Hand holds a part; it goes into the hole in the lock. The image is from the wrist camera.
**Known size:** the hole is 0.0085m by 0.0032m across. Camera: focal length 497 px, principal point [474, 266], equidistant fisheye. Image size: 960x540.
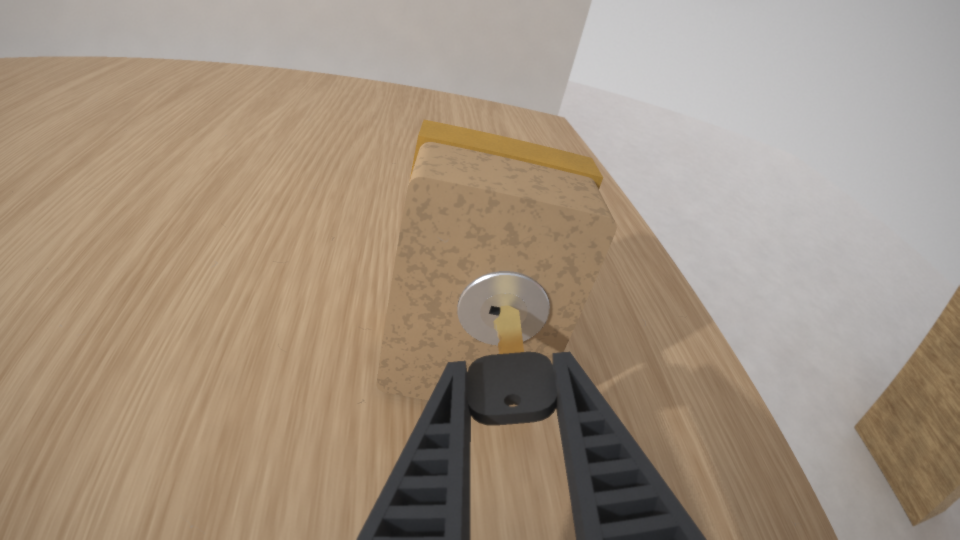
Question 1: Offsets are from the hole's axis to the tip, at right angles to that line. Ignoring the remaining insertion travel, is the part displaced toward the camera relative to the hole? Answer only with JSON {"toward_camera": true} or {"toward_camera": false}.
{"toward_camera": true}
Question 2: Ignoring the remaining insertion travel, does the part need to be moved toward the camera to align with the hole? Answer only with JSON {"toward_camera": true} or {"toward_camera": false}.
{"toward_camera": false}
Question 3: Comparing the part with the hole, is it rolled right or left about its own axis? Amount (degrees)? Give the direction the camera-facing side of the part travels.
left, 18.9 deg
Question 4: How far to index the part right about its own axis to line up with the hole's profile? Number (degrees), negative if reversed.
18.9
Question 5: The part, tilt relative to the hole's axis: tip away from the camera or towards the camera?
away
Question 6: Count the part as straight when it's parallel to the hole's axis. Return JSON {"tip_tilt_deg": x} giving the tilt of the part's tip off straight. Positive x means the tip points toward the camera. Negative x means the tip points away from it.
{"tip_tilt_deg": -2.6}
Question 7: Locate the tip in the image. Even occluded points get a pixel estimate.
[504, 309]
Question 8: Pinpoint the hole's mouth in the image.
[503, 312]
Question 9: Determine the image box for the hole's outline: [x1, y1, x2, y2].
[488, 305, 519, 318]
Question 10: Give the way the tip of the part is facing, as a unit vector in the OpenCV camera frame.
[0.00, -0.51, 0.86]
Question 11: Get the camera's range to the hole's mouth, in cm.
14.7 cm
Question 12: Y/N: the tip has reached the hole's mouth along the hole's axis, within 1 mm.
yes
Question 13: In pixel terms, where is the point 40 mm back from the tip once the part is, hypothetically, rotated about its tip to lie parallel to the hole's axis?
[512, 414]
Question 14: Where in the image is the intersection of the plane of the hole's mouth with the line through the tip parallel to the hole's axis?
[504, 308]
